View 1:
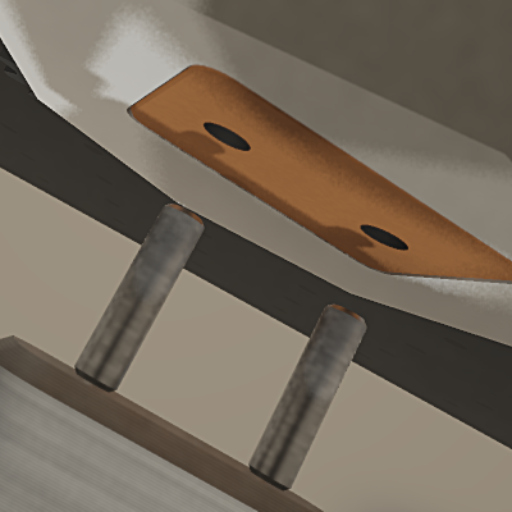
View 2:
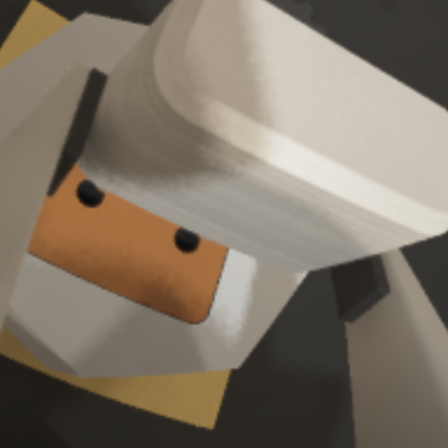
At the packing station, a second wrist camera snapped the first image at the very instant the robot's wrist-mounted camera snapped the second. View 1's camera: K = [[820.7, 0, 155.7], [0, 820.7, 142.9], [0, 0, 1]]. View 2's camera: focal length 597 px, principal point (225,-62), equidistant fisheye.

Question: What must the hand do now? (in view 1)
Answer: It's lined up and straight, so push it straight in.
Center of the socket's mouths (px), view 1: (306,188)
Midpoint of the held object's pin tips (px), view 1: (268,263)
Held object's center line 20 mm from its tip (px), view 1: (168,459)
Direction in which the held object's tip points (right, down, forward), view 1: [0.48, -0.84, 0.23]
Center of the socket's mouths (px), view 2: (139,217)
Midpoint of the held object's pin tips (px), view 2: (158,206)
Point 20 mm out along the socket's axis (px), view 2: (190,192)
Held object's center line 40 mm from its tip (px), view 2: (306,127)
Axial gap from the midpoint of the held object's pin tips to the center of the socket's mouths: 8.3 mm
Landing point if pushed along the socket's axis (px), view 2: (139,215)
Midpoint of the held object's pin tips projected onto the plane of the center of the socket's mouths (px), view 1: (307,189)
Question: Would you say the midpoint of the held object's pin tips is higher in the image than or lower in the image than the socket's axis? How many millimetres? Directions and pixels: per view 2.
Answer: Higher, 0.3 mm
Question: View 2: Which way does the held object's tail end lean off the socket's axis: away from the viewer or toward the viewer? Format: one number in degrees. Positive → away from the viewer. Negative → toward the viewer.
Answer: 0
